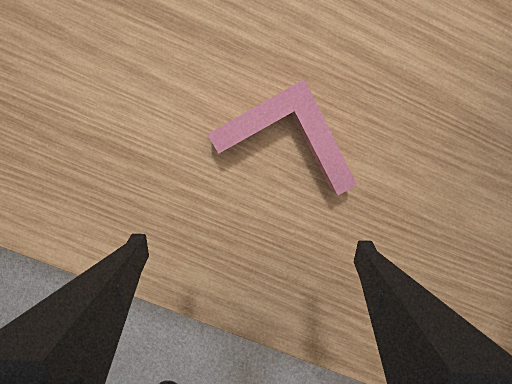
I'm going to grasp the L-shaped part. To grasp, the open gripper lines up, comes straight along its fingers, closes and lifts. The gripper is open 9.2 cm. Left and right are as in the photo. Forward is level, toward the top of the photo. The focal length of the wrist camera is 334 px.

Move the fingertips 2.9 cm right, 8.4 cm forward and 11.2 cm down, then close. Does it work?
No

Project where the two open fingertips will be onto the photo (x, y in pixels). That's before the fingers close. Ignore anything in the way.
[230, 75] and [358, 79]

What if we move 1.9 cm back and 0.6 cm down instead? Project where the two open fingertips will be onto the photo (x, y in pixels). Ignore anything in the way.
[154, 277] and [348, 282]

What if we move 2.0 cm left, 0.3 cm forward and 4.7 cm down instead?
[138, 209] and [297, 214]
